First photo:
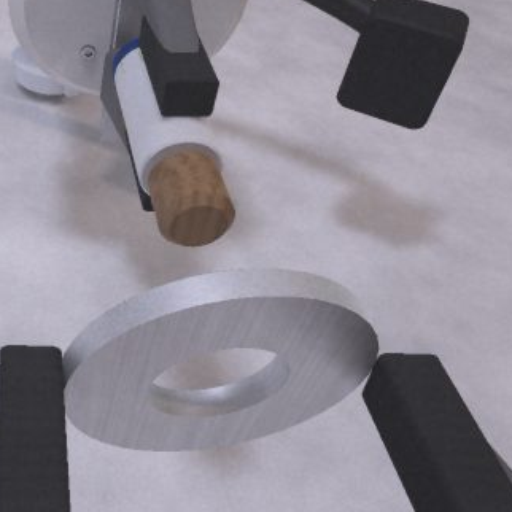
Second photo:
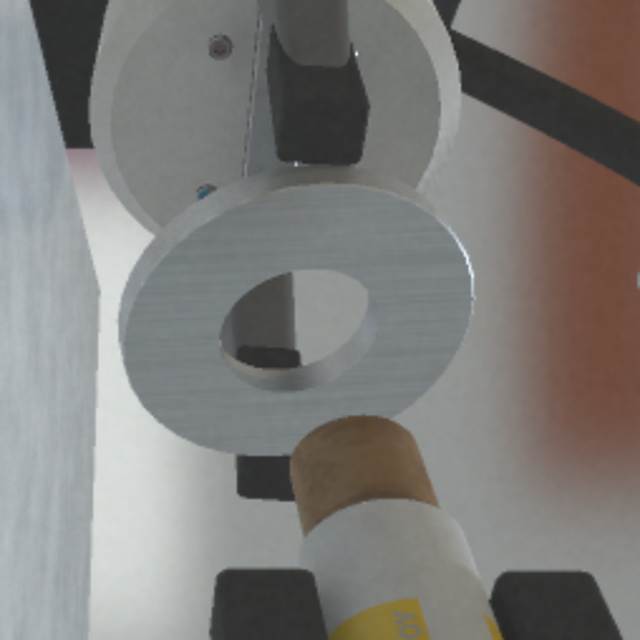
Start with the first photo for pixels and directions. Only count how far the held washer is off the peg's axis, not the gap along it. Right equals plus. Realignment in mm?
5 mm

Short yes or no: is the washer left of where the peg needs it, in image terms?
Yes

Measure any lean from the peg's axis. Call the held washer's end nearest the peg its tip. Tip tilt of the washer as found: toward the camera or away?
As found, the tip is tilted 6° toward the camera.
